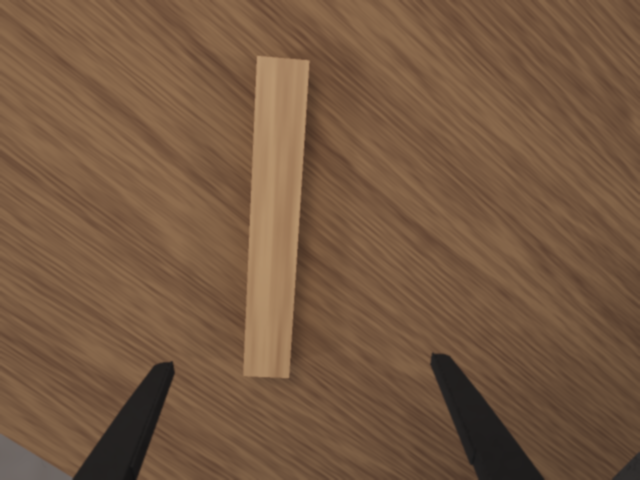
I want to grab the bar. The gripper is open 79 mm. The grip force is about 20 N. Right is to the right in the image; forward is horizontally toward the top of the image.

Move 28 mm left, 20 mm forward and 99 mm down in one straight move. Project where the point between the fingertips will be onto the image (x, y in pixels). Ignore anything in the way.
(247, 239)

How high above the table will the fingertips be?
15 mm

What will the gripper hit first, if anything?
Nothing
